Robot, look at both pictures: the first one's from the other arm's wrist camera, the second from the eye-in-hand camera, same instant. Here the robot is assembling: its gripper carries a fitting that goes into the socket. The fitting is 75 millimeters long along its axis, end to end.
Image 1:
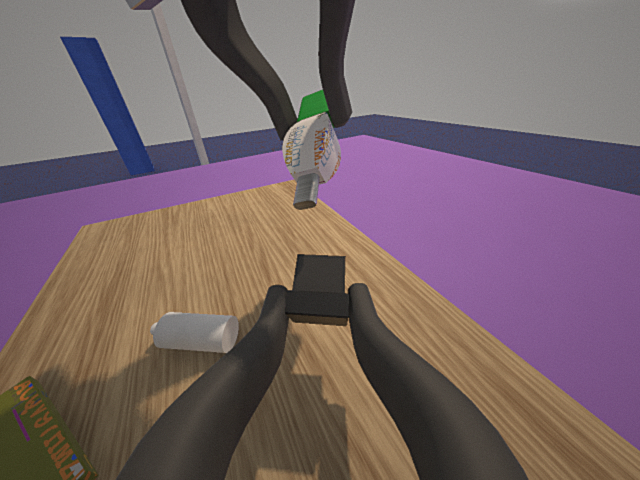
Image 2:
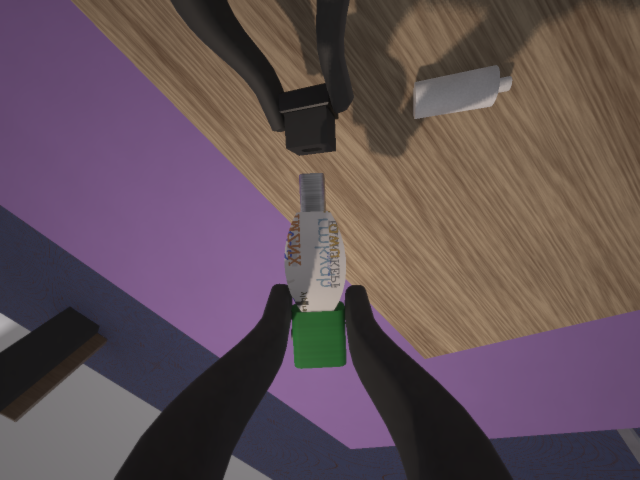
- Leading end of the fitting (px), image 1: [304, 205]
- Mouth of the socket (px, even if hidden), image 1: [322, 262]
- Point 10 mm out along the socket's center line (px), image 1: [324, 242]
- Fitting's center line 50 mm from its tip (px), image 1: [316, 127]
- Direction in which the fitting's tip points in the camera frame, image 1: [-0.08, 0.85, -0.52]
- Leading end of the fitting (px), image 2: [311, 174]
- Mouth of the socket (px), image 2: [311, 149]
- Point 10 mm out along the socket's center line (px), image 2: [312, 171]
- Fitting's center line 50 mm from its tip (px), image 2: [317, 300]
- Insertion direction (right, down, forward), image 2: [-0.04, -1.00, -0.08]
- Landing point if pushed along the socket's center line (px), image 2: [309, 134]
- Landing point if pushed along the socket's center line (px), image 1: [299, 238]
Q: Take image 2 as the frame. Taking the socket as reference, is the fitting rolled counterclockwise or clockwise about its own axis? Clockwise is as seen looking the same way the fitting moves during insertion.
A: Clockwise
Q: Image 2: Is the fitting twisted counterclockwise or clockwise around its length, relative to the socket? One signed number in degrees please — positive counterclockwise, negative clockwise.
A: -19
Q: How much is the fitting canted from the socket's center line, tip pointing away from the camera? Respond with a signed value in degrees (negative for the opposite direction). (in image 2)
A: 0
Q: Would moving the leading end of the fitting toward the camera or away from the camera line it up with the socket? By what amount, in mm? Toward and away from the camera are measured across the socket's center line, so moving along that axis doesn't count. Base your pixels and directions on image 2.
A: Away, 22 mm
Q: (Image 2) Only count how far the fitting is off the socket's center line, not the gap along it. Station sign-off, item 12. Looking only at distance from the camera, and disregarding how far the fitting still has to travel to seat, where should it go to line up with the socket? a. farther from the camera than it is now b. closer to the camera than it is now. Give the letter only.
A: a
